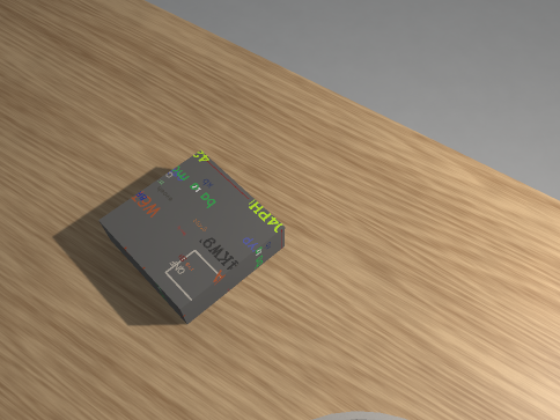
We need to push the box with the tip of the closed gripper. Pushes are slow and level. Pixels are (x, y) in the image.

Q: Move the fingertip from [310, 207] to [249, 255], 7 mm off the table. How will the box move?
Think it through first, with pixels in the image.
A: In the image, it goes mostly left.
The center of mass is at [194, 233]. Projected to the push's height, it's at [195, 237].
The push's line passes below the center of mass.
Pushing left, below the center of mass, turns it clockwise.
Answer: It slides, and turns clockwise by about 25° (seen from above).
